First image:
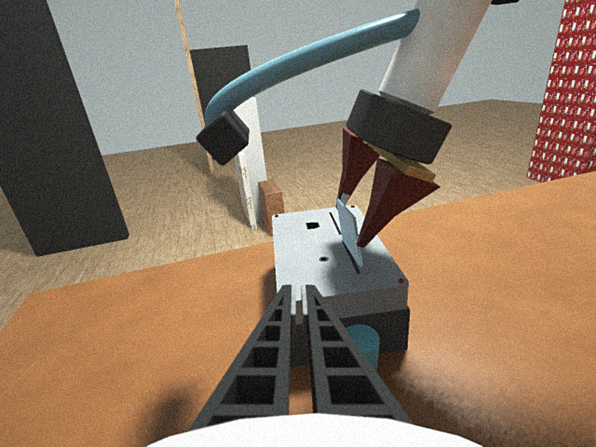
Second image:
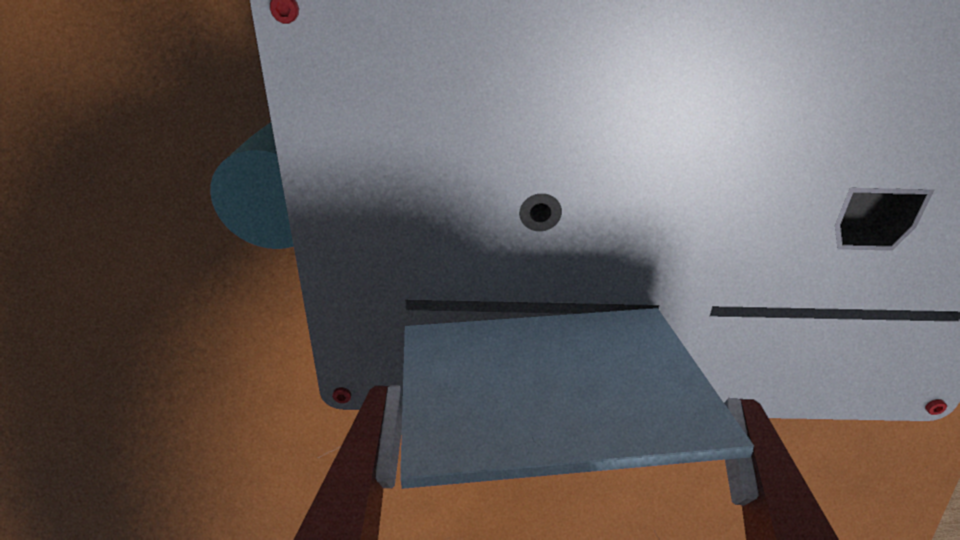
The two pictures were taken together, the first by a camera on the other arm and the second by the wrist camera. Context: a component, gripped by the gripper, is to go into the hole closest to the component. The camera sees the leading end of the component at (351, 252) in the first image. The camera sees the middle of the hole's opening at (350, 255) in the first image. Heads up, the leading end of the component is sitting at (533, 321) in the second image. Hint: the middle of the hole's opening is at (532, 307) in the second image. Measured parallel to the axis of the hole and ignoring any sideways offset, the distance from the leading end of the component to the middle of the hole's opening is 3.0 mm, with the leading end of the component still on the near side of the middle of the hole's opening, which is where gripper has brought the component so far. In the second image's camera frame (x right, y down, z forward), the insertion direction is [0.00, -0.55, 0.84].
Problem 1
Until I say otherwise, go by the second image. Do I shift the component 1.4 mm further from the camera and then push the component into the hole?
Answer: No. That move goes the wrong way. Swing the component's back end 6° to the left and 4° further from the camera, pivoting on its leading end. Roll it 2° clockwise, as seen from its back end. Move the component 1.4 mm nearer to the camera. Then guide it straight in.
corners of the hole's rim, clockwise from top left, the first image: (341, 240), (344, 240), (360, 273), (357, 273)
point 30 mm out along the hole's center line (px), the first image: (349, 224)
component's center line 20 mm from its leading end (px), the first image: (348, 230)
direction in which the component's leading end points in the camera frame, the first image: [0.20, 0.92, 0.35]
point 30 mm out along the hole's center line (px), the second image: (544, 411)
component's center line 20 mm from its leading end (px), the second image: (552, 380)
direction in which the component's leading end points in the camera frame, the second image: [-0.10, -0.46, 0.88]
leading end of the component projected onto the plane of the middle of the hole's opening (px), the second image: (532, 312)
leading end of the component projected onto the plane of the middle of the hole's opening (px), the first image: (351, 255)
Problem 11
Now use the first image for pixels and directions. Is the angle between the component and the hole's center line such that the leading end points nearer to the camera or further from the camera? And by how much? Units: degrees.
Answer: 4° nearer
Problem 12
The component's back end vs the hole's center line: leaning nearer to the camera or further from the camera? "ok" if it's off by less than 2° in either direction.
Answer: further
